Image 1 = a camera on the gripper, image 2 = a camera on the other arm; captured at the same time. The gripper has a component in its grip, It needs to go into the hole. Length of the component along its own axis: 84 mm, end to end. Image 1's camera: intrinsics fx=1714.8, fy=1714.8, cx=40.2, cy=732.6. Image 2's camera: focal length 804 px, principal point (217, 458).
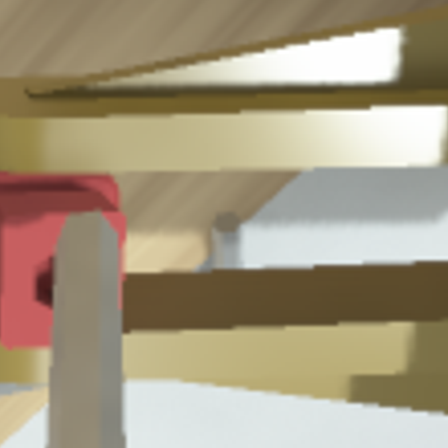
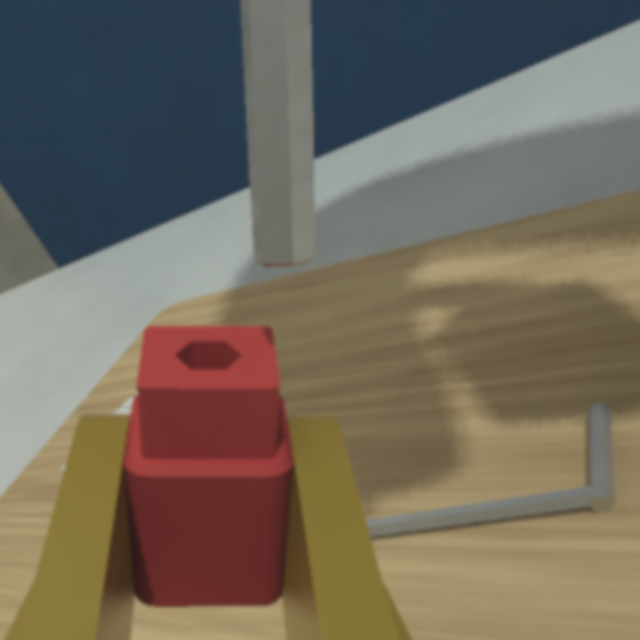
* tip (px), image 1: (87, 238)
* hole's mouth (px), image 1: (62, 281)
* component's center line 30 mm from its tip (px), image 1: (85, 399)
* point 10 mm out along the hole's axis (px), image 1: (91, 318)
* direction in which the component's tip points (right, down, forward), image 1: [0.03, -0.59, 0.81]
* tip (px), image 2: (284, 262)
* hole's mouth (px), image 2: (208, 354)
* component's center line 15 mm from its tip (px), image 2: (276, 50)
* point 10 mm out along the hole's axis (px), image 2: (208, 240)
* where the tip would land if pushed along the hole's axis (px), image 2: (279, 354)
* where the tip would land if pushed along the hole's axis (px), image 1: (63, 210)
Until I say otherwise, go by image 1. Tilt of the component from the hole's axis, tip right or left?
right
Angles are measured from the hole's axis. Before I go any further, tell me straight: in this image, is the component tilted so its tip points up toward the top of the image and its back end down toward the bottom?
Yes
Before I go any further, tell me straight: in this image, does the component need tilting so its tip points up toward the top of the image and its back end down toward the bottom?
No
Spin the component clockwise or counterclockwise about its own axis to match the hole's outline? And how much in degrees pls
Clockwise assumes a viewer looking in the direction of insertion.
counterclockwise, 19 degrees
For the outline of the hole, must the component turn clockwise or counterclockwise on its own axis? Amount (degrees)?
counterclockwise, 19 degrees
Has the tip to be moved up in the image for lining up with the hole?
no
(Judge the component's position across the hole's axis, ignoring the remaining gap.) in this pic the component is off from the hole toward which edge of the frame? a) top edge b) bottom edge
a
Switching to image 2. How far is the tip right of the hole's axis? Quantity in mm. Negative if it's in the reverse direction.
6.0
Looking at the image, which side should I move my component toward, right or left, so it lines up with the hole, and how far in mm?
Left, 6.0 mm
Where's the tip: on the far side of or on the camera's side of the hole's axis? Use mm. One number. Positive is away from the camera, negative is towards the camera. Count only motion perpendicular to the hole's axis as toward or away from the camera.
0.5
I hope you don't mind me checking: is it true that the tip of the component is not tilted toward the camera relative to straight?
No
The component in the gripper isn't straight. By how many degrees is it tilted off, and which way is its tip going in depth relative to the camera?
14°, tip toward the camera
